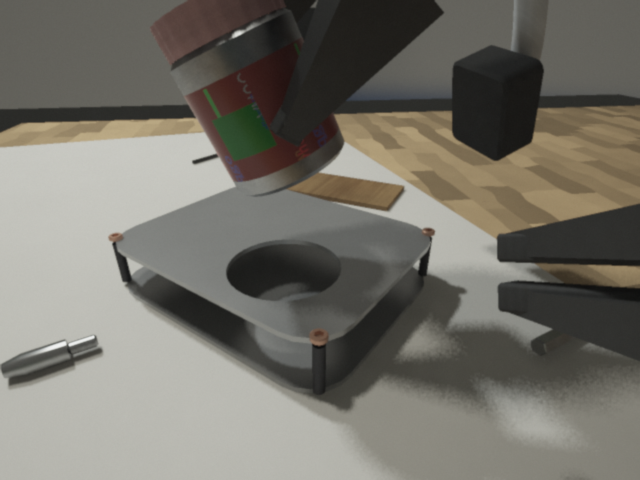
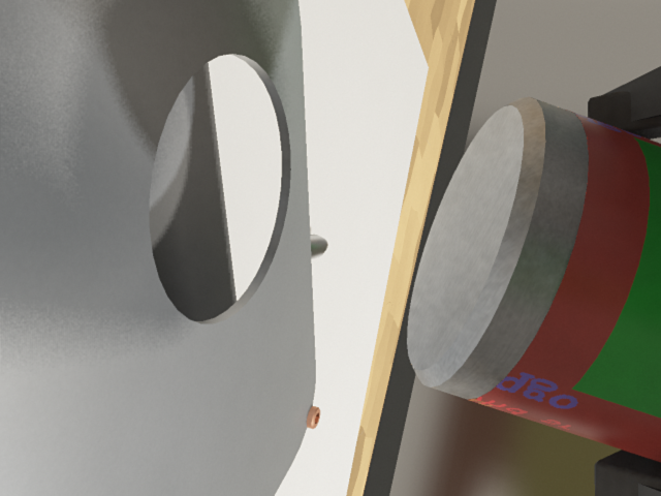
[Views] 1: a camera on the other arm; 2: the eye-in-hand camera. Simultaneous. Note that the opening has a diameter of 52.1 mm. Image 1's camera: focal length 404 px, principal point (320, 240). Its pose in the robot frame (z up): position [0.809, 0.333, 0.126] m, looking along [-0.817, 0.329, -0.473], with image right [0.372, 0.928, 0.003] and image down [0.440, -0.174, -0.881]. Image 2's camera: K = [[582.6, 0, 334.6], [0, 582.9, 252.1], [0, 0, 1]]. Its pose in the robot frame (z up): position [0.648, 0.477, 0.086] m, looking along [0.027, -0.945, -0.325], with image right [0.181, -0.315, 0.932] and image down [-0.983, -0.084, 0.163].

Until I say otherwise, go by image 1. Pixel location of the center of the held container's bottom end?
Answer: (292, 168)
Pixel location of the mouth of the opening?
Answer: (284, 266)
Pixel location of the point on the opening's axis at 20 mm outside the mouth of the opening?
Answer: (282, 227)
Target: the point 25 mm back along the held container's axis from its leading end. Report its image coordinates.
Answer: (264, 111)
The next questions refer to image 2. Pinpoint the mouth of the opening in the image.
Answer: (234, 193)
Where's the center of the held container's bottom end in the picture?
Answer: (456, 238)
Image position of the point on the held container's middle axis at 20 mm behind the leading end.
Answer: (570, 276)
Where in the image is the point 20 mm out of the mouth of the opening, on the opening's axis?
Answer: (328, 207)
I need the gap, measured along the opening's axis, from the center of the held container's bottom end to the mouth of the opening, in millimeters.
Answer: 45
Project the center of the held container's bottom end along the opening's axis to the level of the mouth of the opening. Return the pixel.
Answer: (215, 200)
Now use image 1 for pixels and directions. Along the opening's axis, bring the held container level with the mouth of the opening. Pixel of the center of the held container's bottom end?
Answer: (295, 261)
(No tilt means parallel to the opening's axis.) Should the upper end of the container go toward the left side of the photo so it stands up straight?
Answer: No
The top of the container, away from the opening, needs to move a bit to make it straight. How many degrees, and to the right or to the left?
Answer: 24° to the right
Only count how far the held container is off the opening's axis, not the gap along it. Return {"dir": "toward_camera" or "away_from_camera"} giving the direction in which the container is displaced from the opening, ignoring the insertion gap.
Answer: {"dir": "away_from_camera"}
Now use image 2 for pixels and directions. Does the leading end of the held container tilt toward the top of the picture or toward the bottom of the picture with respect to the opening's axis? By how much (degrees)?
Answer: 10 degrees up
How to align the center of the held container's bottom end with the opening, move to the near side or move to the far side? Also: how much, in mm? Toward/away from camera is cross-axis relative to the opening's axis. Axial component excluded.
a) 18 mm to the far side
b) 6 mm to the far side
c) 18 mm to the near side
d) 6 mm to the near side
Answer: b
